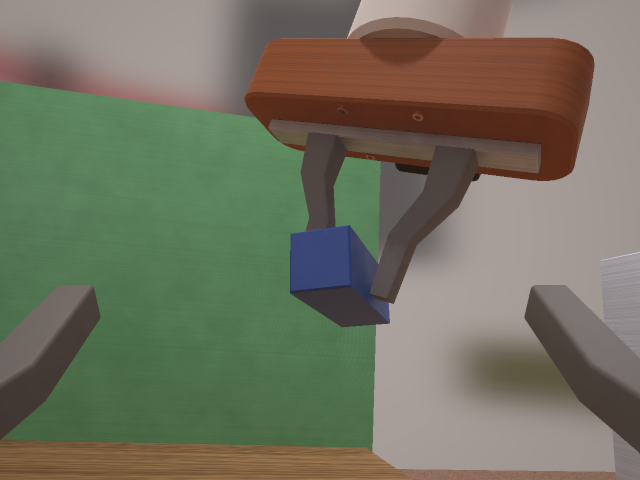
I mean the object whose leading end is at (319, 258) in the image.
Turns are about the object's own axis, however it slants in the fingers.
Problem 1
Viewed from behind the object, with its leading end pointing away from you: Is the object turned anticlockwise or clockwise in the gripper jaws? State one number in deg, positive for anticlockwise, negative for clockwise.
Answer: -21

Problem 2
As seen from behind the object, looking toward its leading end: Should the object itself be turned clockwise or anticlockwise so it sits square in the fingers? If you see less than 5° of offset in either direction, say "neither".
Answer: Anticlockwise

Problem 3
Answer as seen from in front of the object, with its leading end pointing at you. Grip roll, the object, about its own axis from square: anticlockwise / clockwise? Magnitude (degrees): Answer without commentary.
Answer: 21° anticlockwise

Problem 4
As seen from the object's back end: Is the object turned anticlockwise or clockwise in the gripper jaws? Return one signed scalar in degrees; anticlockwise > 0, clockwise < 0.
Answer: -21
